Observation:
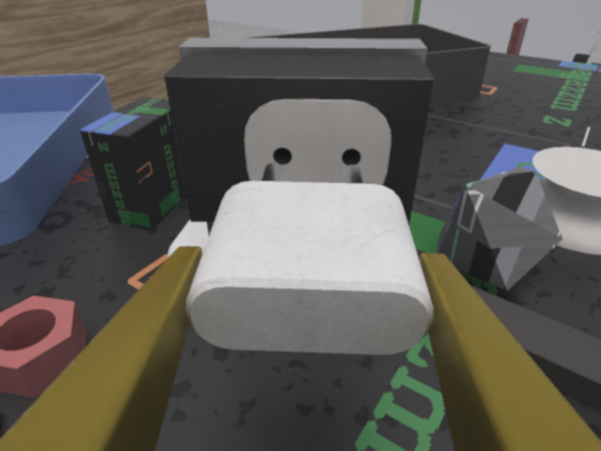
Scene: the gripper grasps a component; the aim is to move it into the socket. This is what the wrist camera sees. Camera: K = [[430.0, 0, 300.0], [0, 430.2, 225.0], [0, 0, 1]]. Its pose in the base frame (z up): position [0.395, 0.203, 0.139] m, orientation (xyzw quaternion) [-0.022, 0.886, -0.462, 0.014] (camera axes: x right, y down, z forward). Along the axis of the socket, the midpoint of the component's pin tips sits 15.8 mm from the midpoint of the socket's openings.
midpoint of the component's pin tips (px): (312,171)
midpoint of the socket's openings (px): (316,156)
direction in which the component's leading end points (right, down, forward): [0.04, -0.56, 0.82]
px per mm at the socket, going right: 3.6
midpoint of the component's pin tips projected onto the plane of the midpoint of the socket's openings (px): (314,143)
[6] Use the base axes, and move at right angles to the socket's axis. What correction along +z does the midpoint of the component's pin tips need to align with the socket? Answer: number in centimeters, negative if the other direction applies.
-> -0.39
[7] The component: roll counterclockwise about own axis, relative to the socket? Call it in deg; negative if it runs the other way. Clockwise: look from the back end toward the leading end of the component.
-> -1
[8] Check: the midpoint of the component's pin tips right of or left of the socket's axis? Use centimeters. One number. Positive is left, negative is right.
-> 0.09
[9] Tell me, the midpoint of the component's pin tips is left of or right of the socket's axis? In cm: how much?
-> left, 0.09 cm
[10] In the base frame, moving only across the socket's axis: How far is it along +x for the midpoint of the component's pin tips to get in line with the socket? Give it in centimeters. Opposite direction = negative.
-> -0.07
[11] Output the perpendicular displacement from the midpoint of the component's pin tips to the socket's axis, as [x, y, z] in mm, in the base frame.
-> [-0.7, 0.0, -3.9]
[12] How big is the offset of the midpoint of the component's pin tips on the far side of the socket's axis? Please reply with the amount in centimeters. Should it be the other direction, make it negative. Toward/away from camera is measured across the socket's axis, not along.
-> -0.39
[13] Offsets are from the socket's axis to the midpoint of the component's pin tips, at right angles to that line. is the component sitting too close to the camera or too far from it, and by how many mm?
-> too close to the camera, 3.9 mm
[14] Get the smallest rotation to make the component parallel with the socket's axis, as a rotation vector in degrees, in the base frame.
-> [-1, 0, -1]
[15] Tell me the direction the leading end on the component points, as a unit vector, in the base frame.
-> [0.01, -1.00, -0.01]
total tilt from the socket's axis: 1 degree
